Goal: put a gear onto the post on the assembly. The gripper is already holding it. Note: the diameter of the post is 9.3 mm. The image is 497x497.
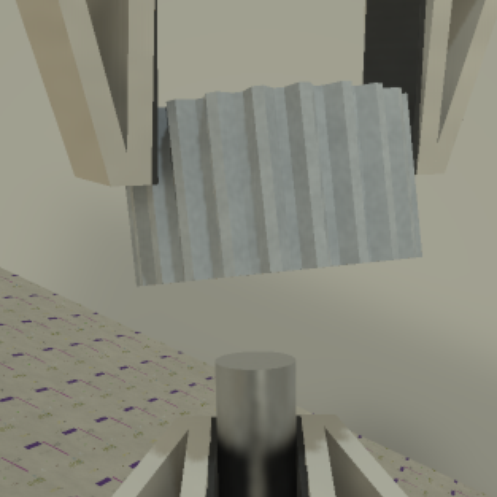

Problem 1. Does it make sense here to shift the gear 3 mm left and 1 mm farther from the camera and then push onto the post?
Not yet. Swing the gear's rear end 5.1° right and 8.0° closer to the camera, pivoting on its leading end. Then make that move, and push it straight on.
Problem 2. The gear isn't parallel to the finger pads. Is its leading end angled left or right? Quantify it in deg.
0.5° right
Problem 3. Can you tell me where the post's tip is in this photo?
(255, 360)
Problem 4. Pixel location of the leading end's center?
(279, 271)
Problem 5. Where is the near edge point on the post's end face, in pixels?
(255, 369)
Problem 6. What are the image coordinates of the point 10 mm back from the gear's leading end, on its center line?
(269, 182)
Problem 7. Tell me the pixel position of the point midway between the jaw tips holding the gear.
(270, 175)
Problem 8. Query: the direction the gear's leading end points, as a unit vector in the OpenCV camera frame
[0.10, 0.99, 0.05]
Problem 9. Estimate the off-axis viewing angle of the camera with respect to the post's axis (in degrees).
76.8
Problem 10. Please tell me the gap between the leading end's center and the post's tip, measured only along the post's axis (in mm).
10
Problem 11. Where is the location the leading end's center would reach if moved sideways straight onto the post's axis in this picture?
(253, 270)
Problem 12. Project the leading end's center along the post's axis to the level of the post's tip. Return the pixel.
(280, 362)
